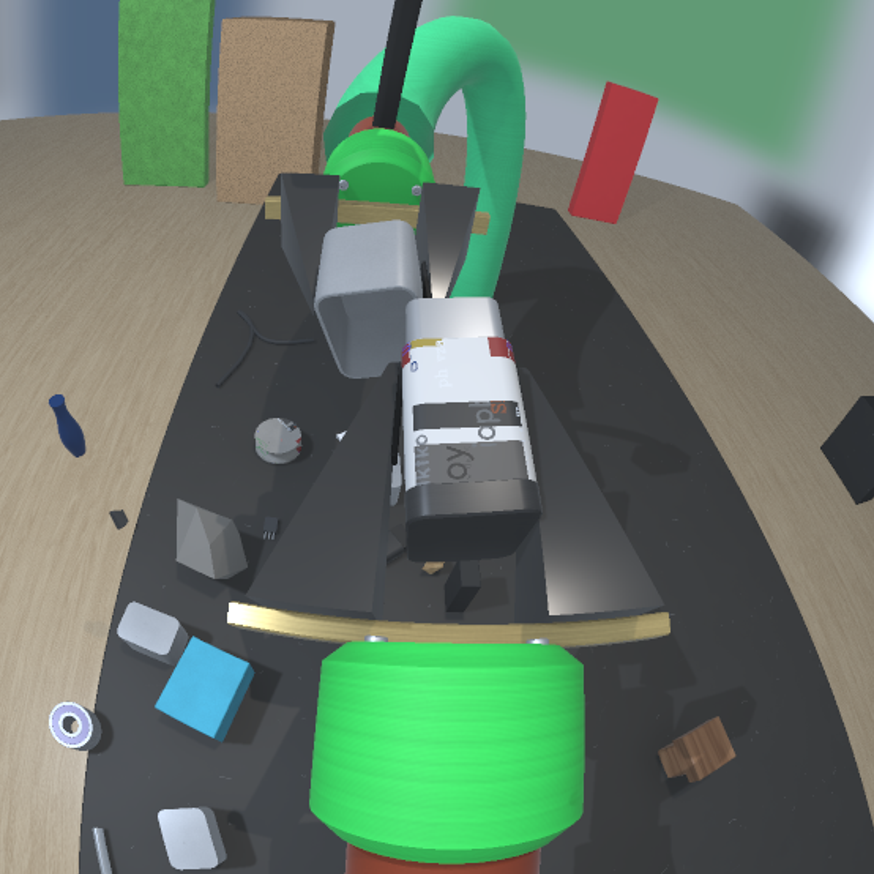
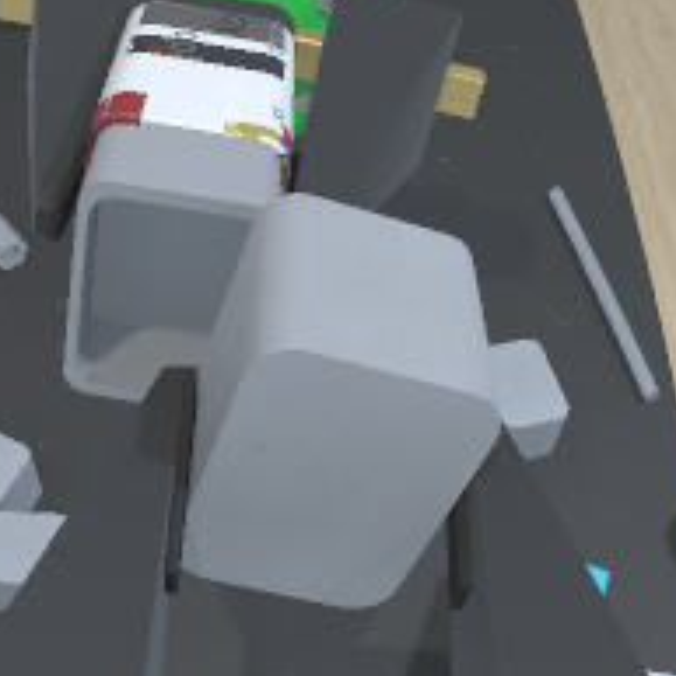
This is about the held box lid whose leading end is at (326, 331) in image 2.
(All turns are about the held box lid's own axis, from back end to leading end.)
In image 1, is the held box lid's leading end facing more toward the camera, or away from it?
toward
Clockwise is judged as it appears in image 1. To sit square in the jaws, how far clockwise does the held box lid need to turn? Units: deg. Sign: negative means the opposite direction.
14.3
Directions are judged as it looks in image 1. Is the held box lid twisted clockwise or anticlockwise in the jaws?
anticlockwise
